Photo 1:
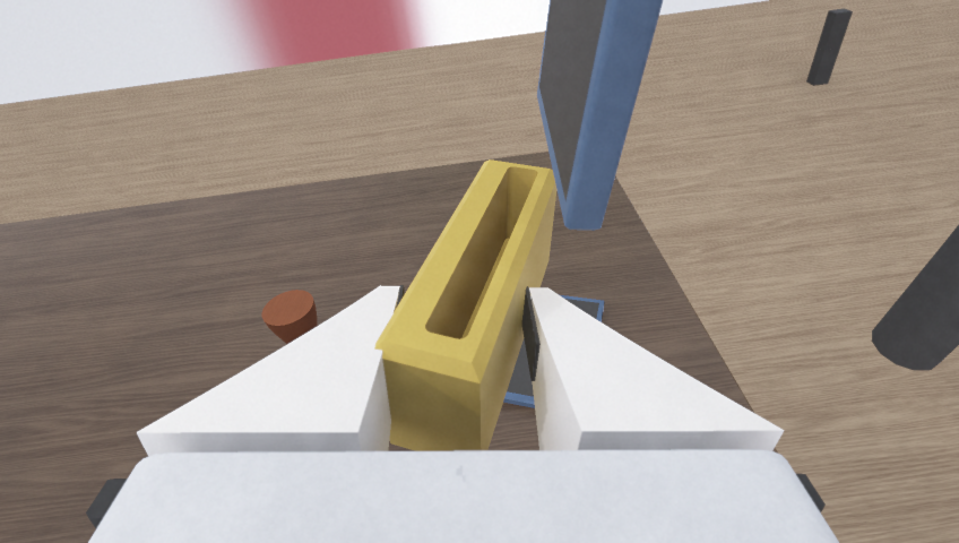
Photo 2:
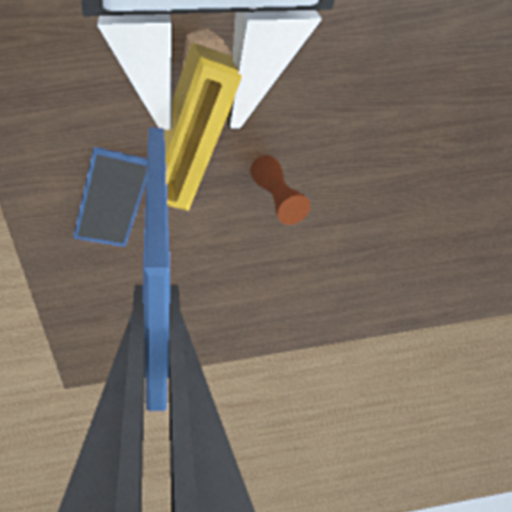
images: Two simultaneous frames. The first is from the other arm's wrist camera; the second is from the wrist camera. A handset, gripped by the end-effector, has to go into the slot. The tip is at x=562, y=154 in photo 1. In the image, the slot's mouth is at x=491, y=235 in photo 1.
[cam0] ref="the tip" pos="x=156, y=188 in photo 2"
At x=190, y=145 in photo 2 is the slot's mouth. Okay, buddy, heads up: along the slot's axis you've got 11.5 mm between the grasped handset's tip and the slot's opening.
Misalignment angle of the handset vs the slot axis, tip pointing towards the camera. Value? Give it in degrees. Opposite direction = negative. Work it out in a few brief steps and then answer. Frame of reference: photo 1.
Tip at x=562, y=154
30 mm back along its center line: x=586, y=20
If it were straight, that would be at x=577, y=19
The difference has a component of 0.4 px towards the camera
At about 1.48 px/mm, that's 0.4 / 1.48 = 0.3 mm
Its back end leans asin(0.3 / 30) = 1° that way, so its tip points away from the camera
Answer: -1
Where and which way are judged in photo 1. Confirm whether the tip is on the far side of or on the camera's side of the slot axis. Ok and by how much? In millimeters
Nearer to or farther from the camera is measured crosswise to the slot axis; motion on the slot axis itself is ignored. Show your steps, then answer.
Photo 1: tip at x=562, y=154, slot at x=491, y=235
Photo 2: tip at x=156, y=188, slot at x=190, y=145
Let g be the gap along the axis, d the offset away from photo 1's camera, and s the offset to the right in photo 1
s ≈ 15.3 mm
In photo 1 it looks 19.8 mm out along the axis: 0.79 g + 0.61 d - 0.05 s = 19.8
In photo 2 it looks 14.2 mm out along the axis: 0.39 g + 0.83 d - 0.39 s = 14.2
Solving: g = 11.4 mm, d = 18.9 mm
Answer: Far side, 18.9 mm
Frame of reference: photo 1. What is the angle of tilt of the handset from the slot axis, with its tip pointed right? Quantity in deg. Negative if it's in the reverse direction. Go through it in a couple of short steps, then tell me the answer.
Tip at x=562, y=154
30 mm back along its center line: x=586, y=20
If it were straight, that would be at x=577, y=19
The difference has a component of 8.9 px right
At about 5.05 px/mm, that's 8.9 / 5.05 = 1.8 mm
Its back end leans asin(1.8 / 30) = 3° that way, so its tip points left
Answer: -3
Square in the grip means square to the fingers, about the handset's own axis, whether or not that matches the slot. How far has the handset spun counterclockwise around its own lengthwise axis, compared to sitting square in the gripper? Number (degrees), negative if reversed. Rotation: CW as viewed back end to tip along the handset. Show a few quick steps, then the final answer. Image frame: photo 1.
Across its tip, its midline runs from x=552, y=153 to x=572, y=154
Square in the fingers, that would run from x=552, y=153 to x=572, y=154
So it's rolled about 0°
Answer: 0
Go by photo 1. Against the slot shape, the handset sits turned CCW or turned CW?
CCW
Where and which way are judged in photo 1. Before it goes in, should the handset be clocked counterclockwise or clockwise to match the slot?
clockwise
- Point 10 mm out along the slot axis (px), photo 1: x=491, y=199
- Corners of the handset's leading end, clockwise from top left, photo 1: x=540, y=100, x=557, y=101, x=593, y=231, x=569, y=230
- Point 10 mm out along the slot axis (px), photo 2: x=192, y=154
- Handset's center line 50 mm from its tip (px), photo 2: x=156, y=243
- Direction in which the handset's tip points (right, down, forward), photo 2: [0.00, -0.63, 0.78]
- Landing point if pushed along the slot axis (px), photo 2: x=155, y=178
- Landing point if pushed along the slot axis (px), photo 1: x=557, y=194
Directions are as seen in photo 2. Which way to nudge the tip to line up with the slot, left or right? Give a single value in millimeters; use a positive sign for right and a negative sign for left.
20.5
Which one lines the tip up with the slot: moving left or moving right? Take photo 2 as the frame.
Right
